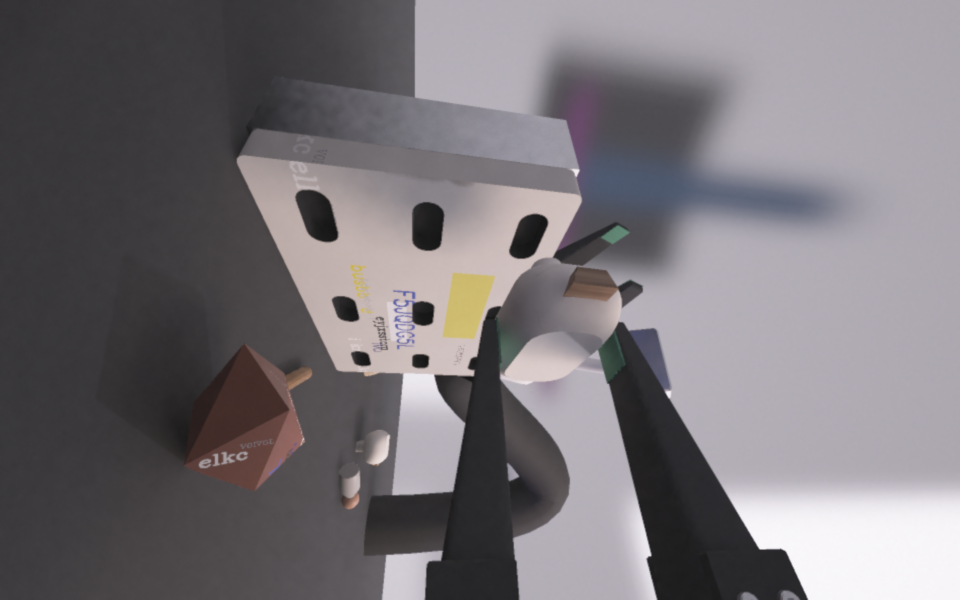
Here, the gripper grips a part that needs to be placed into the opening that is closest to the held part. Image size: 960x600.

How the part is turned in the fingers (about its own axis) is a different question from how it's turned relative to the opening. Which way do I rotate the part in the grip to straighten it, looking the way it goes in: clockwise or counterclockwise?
counterclockwise

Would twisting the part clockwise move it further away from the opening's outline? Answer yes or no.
Yes

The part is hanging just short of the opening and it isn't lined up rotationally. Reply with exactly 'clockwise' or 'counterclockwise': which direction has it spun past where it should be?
clockwise

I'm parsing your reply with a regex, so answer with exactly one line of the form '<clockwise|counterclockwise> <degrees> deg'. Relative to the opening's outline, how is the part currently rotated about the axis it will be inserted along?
clockwise 4 deg

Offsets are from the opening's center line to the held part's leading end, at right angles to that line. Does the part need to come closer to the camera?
No.

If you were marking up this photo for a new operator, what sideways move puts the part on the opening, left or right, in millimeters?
Left, 1.9 mm
